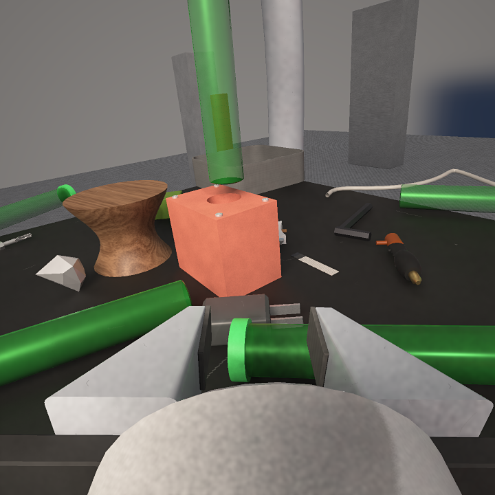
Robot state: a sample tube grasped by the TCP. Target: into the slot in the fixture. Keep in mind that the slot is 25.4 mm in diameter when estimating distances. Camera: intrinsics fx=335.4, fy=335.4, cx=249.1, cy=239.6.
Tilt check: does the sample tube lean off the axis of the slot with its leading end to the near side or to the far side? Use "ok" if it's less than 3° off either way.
ok
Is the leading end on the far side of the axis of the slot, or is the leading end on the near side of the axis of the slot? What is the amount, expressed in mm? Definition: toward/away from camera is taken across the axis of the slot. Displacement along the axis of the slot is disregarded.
Can't tell exactly from this view: somewhere between 2.0 mm to the near side and 10.0 mm to the far side. I'd look again from closer, or from another side.
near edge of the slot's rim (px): (224, 203)
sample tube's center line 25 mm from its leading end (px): (223, 145)
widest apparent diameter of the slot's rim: 35 px
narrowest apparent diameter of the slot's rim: 10 px
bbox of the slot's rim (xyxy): [206, 193, 241, 203]
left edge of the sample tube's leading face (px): (211, 182)
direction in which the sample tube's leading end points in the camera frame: [0.08, 0.92, 0.39]
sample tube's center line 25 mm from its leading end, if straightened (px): (222, 145)
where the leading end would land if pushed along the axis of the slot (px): (228, 196)
